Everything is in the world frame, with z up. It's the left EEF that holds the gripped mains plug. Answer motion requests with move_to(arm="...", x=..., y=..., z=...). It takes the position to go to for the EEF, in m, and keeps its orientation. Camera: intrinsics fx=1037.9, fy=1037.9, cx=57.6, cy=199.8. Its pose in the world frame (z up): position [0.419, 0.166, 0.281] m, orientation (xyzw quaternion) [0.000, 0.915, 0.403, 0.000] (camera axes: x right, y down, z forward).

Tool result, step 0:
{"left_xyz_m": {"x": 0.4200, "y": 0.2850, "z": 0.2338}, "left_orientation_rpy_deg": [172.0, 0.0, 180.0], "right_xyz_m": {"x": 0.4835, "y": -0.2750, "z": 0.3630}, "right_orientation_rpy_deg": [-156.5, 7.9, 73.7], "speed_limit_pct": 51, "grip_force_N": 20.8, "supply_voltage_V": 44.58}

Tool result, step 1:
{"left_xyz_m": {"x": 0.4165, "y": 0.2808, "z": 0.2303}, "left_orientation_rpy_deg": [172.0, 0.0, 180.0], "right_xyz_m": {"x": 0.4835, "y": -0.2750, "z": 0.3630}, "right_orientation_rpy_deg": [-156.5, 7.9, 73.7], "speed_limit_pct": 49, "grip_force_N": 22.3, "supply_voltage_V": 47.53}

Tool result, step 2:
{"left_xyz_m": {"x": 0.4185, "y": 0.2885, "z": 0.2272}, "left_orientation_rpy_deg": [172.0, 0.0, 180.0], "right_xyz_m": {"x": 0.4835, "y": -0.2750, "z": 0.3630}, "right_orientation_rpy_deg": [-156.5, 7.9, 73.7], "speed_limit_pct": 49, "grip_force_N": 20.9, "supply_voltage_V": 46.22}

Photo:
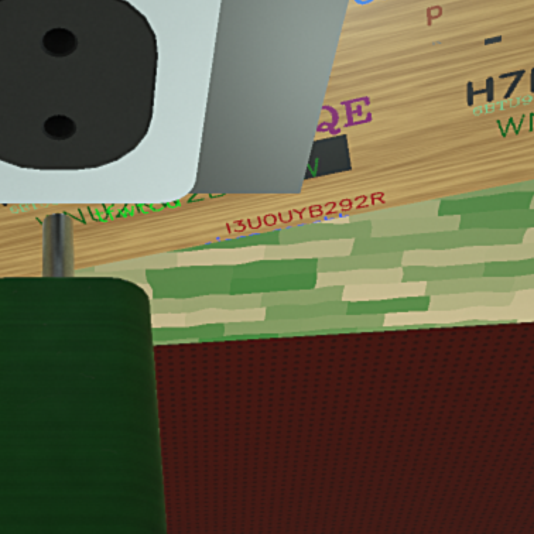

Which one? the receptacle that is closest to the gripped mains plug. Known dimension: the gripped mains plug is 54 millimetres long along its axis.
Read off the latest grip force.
20.9 N
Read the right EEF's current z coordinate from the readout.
0.3630
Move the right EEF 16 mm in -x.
move_to(arm="right", x=0.4675, y=-0.2750, z=0.3630)
